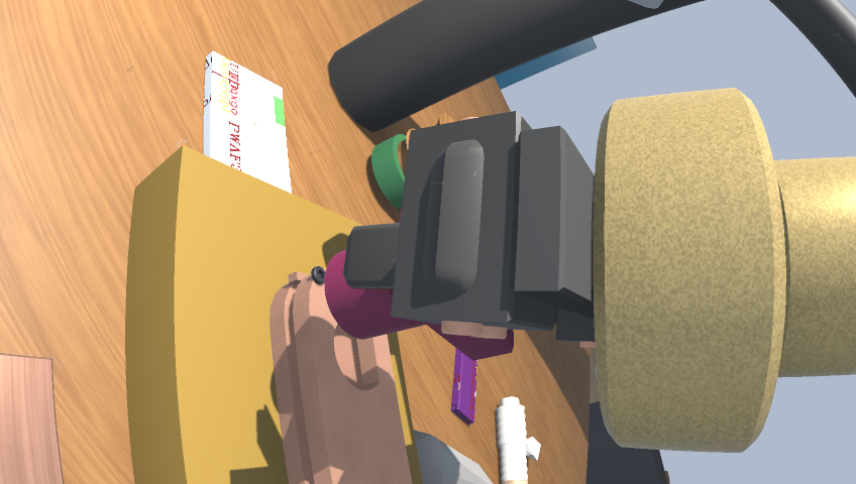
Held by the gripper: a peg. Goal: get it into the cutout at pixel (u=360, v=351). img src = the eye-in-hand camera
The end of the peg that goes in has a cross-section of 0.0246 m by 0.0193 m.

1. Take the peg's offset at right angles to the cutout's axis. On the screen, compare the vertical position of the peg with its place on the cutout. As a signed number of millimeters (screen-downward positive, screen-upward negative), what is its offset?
-17 mm
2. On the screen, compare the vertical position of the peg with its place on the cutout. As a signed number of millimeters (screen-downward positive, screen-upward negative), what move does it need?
+17 mm
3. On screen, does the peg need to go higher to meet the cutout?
No
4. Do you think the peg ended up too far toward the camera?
Yes
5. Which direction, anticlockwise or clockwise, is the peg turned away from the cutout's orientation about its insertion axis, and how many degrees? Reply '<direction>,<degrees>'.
clockwise,22
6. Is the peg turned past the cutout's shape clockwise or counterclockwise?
clockwise
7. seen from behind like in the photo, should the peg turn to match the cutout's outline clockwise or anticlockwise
anticlockwise
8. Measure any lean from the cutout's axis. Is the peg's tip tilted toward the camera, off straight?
No.
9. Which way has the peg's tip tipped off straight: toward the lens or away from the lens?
Away from the lens, by 3°.
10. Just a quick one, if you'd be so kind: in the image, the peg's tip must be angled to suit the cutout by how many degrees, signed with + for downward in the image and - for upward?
+2°
